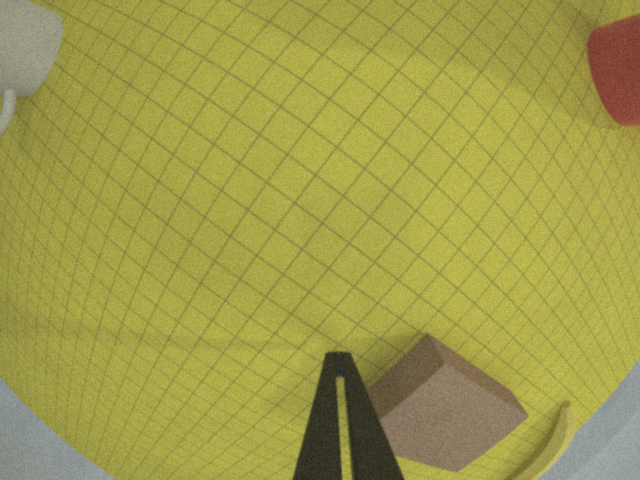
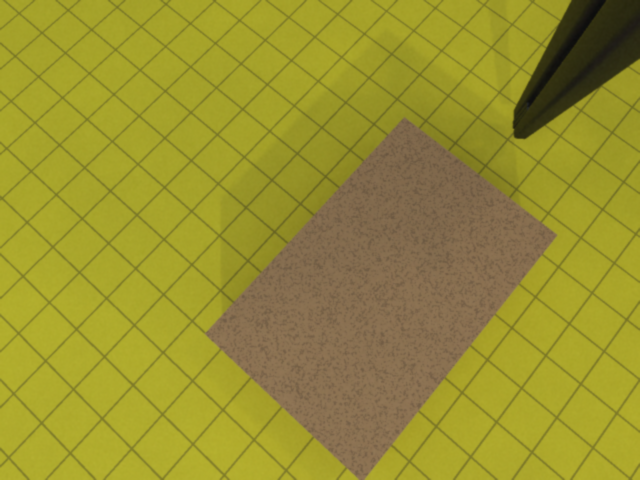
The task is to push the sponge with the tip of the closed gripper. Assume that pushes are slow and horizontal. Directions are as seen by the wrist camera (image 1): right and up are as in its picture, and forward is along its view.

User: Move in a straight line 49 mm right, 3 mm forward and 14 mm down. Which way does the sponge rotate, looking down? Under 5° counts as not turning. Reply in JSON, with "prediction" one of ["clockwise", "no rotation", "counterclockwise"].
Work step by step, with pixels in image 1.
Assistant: The push goes from (338, 354) to (422, 370).
In image 1, it goes mostly right.
The center of mass is at (446, 415). Projected to the push's height, it's at (444, 411).
The push's line passes above the center of mass.
Pushing right, above the center of mass, turns it clockwise.
Answer: {"prediction": "clockwise"}

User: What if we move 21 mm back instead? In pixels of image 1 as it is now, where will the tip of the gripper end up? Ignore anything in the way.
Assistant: (340, 371)

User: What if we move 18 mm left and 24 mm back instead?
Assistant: (300, 374)
